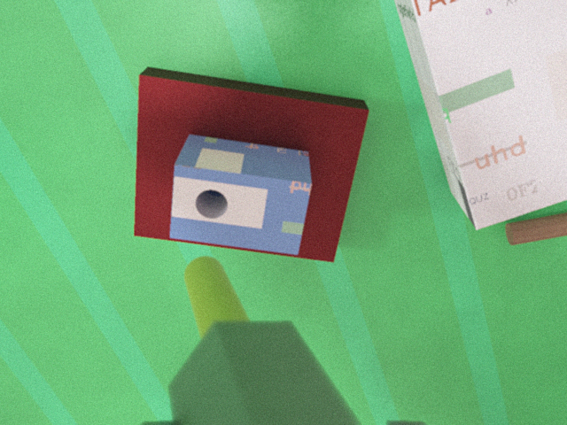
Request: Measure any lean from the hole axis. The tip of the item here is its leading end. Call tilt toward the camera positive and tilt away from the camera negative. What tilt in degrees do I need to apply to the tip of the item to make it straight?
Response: +17°
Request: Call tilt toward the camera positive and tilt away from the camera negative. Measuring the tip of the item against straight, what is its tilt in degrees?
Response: -17°
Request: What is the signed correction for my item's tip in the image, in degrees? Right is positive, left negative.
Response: 11°
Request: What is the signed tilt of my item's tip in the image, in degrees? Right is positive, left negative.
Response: -11°
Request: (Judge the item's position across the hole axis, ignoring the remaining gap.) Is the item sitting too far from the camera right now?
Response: No
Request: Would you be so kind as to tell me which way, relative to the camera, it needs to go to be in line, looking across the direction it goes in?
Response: Away from the camera
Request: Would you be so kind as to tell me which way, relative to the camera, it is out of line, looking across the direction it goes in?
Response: Toward the camera
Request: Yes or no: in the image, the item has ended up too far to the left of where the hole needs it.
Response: No
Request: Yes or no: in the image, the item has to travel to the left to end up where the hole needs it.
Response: Yes
